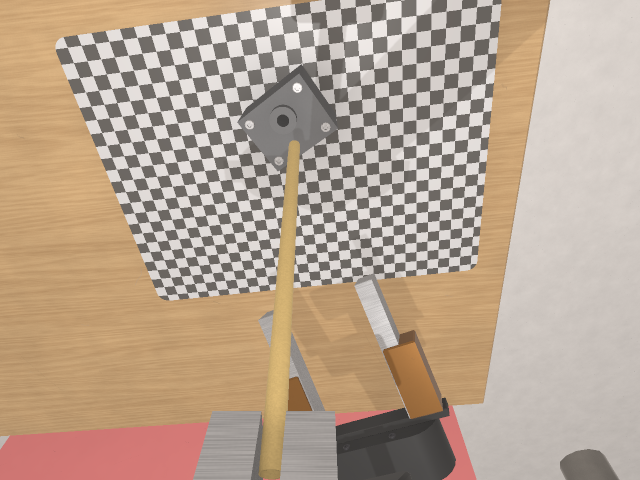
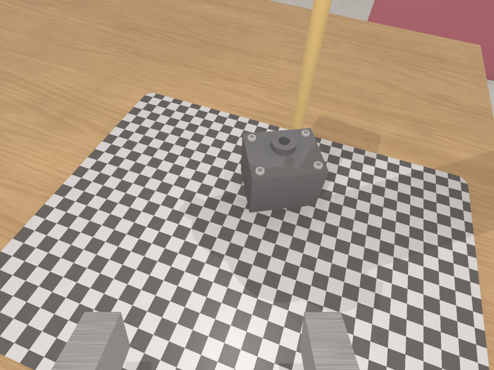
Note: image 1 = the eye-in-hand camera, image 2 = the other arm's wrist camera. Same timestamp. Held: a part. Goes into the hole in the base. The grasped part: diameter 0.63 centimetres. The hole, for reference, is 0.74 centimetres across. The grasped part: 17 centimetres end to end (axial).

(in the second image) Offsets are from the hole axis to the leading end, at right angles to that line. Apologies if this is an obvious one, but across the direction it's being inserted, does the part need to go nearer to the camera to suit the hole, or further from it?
further

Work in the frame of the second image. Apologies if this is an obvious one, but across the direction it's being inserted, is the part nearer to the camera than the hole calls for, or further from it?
nearer

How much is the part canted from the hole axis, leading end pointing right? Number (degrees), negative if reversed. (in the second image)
+1

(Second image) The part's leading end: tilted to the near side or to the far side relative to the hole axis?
Far side

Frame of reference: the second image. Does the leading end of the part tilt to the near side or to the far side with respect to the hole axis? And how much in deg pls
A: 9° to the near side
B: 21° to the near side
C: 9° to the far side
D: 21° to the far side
C

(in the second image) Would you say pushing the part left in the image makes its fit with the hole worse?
No

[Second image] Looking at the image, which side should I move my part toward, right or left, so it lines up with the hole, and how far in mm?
Left, 5.8 mm
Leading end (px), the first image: [294, 145]
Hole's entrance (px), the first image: [283, 120]
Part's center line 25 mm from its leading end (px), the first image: [292, 168]
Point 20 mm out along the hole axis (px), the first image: [280, 130]
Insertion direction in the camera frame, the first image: [0.00, -0.52, 0.86]
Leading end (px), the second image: [297, 124]
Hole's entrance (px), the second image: [284, 140]
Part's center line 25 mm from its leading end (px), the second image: [304, 91]
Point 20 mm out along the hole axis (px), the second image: [289, 116]
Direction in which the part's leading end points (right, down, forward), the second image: [0.02, 0.47, 0.88]
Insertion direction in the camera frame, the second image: [-0.04, 0.60, 0.80]
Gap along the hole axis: 23.1 mm
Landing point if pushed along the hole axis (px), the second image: [290, 152]
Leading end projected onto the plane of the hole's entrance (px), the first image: [296, 133]

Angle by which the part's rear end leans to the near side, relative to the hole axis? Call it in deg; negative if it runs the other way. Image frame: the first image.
-9

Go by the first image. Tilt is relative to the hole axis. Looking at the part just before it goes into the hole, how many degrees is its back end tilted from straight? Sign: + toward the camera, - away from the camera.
-9°

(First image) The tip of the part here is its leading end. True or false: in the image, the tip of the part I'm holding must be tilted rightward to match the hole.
True

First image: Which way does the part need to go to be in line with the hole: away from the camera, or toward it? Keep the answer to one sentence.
It needs to go toward the camera.

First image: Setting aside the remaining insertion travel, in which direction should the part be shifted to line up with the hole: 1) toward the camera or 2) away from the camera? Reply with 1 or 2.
1
